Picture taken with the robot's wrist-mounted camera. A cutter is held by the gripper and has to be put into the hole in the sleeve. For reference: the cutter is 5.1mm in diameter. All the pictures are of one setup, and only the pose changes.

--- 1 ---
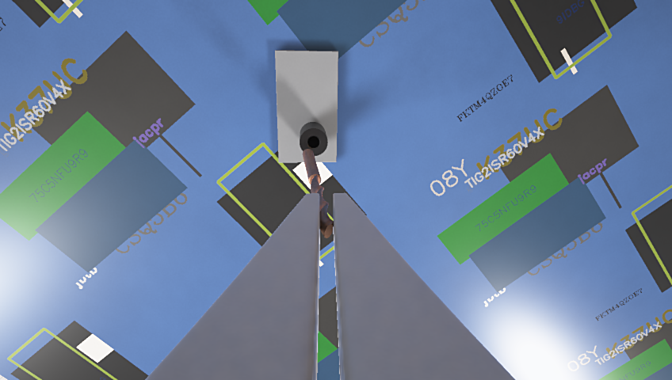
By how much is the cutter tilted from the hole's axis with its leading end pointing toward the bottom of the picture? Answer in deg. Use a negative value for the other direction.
-6
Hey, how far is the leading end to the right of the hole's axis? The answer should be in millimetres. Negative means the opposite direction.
-3.0
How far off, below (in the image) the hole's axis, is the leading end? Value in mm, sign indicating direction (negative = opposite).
+2.9
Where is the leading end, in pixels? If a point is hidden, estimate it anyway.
(307, 153)
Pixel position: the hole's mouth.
(313, 142)

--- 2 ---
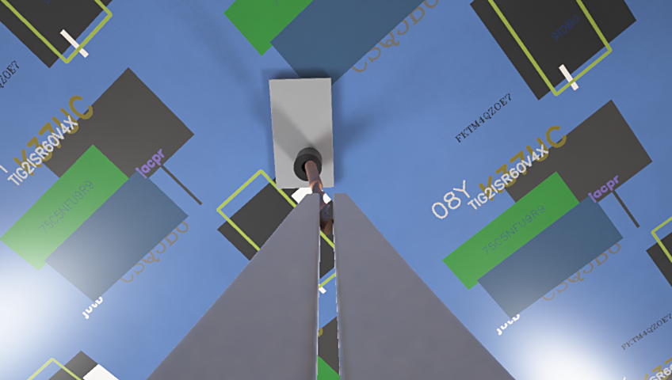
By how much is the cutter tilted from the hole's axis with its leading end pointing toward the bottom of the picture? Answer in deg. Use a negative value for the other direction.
-5
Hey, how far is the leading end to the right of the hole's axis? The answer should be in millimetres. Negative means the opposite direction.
+1.6
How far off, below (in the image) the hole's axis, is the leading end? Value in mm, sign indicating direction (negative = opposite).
-2.5
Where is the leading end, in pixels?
(310, 165)
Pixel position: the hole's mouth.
(307, 167)

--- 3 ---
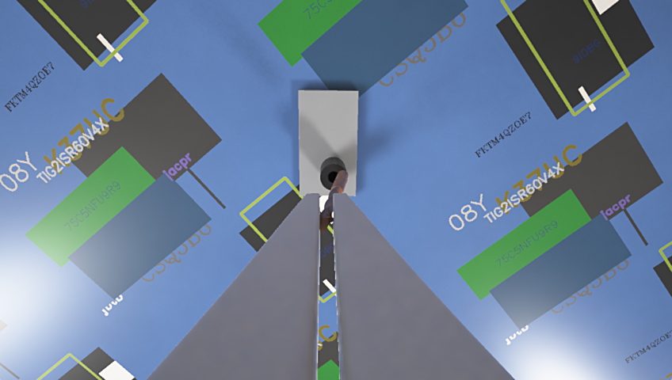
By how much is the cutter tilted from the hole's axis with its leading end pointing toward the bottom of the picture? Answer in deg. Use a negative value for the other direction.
0
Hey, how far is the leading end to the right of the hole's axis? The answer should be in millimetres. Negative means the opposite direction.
+4.0
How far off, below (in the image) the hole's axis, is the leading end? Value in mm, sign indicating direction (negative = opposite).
-3.7
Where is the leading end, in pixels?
(343, 175)
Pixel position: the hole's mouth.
(333, 177)

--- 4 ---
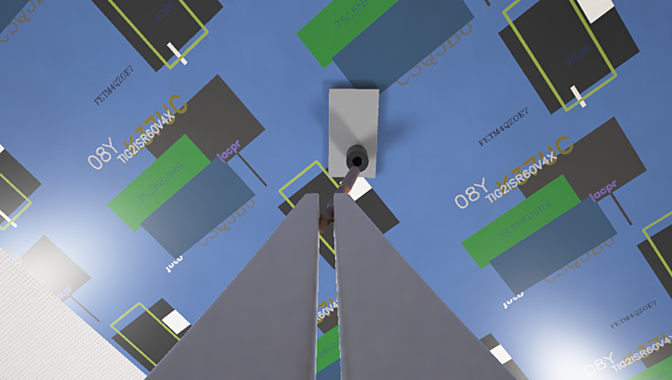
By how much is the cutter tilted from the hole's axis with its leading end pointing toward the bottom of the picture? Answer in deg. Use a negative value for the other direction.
+1
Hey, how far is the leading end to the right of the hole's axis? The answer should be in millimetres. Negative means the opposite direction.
-2.5
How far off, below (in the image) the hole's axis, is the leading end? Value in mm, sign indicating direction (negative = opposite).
-8.2
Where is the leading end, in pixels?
(354, 171)
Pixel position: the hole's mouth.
(357, 161)

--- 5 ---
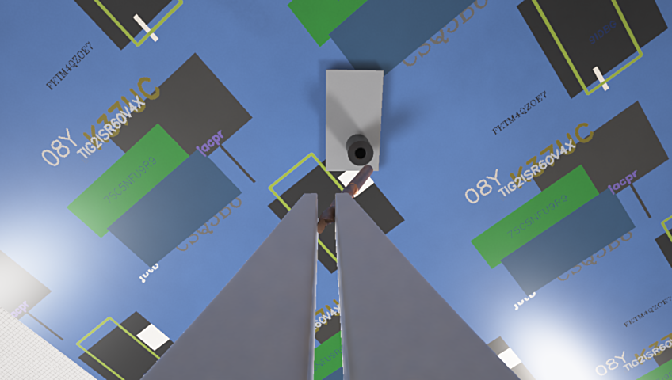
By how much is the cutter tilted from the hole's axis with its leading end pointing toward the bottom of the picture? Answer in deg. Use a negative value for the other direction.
+1
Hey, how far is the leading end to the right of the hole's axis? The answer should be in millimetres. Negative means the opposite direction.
+0.9
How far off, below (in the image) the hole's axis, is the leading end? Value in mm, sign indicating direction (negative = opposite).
+1.0
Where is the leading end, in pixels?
(368, 169)
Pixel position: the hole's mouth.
(360, 153)

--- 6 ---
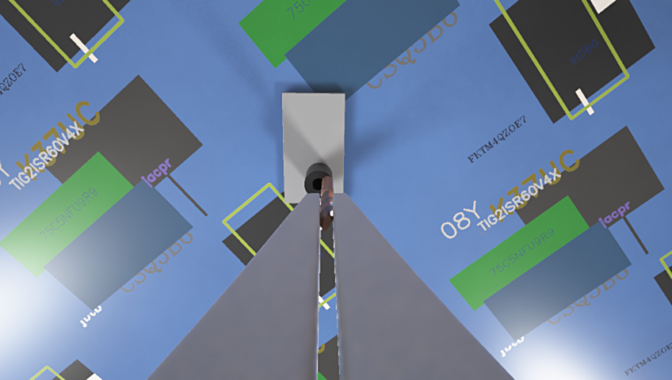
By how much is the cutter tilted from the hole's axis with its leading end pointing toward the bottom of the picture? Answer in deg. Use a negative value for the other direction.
+3
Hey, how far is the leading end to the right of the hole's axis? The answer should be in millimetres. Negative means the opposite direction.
+4.3
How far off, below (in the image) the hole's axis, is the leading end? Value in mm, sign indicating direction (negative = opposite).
-1.9
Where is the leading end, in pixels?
(327, 181)
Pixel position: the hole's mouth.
(318, 184)

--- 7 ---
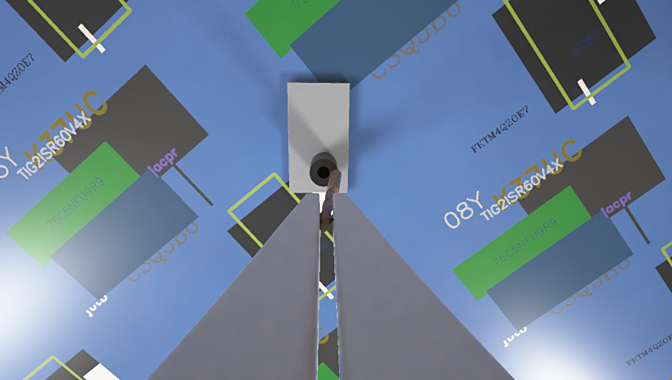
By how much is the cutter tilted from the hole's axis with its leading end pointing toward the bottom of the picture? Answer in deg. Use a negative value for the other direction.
0
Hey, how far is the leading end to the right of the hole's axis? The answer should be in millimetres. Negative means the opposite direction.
+6.0
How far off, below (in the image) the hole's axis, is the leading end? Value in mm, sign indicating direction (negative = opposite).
-0.1
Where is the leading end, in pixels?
(336, 174)
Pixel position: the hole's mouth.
(323, 172)

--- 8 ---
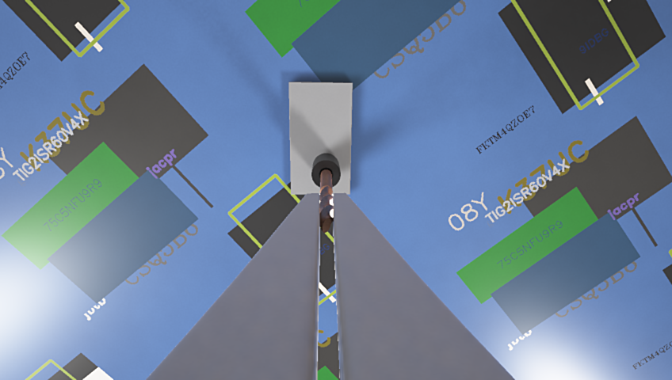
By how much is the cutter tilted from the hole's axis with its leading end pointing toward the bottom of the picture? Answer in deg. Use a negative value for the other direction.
0
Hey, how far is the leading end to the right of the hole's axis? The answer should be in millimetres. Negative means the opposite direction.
0.0
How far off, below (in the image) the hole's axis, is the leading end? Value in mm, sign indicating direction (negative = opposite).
0.0
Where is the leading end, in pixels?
(326, 174)
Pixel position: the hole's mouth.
(326, 174)
